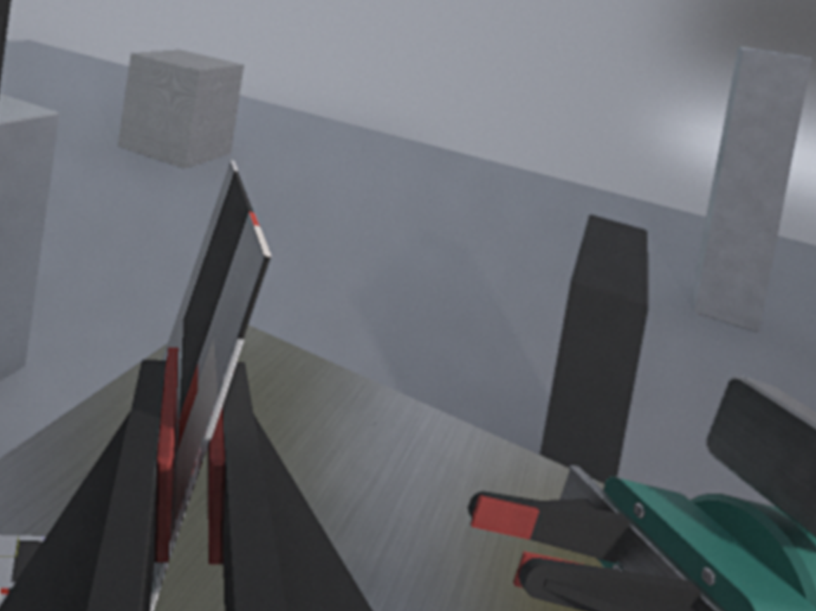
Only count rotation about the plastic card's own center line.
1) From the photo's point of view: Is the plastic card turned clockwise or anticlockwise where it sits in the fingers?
clockwise

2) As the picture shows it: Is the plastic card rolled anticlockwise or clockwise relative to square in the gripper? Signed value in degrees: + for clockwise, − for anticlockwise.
18.1

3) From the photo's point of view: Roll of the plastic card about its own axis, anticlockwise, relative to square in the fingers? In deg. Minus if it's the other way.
-18.1
